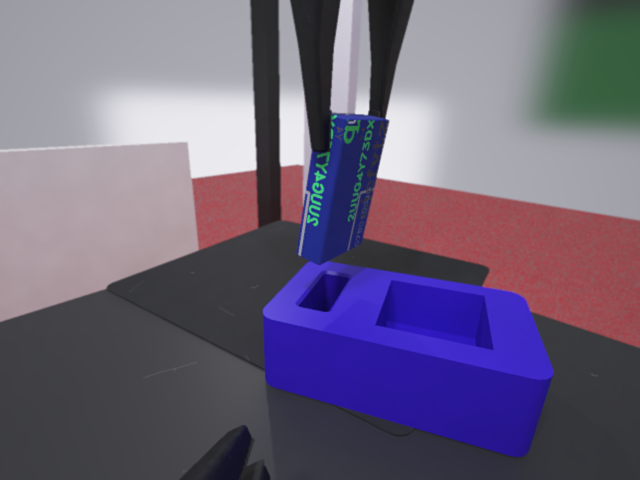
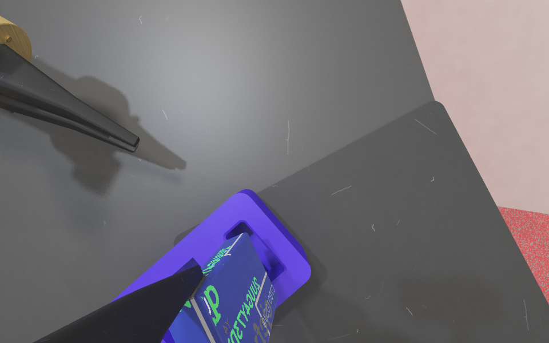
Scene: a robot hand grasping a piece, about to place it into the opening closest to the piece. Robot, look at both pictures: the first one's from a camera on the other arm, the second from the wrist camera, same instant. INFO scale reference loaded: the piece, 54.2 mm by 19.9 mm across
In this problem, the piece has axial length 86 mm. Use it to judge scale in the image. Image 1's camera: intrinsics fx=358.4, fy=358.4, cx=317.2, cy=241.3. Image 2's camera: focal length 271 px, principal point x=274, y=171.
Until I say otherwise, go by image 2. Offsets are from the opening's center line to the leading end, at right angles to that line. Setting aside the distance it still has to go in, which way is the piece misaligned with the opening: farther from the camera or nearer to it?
Farther

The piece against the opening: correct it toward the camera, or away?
toward the camera

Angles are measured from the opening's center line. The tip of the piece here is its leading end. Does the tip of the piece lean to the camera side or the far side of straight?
It leans to the camera side, by 6.3°.

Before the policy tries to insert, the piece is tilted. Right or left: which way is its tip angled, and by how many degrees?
Right, 5.8 degrees

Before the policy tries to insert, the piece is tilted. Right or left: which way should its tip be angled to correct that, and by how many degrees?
Left, 5.8 degrees

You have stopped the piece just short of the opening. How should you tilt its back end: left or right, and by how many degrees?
Right, 5.8°

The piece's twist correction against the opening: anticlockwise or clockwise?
The twist correction is anticlockwise.
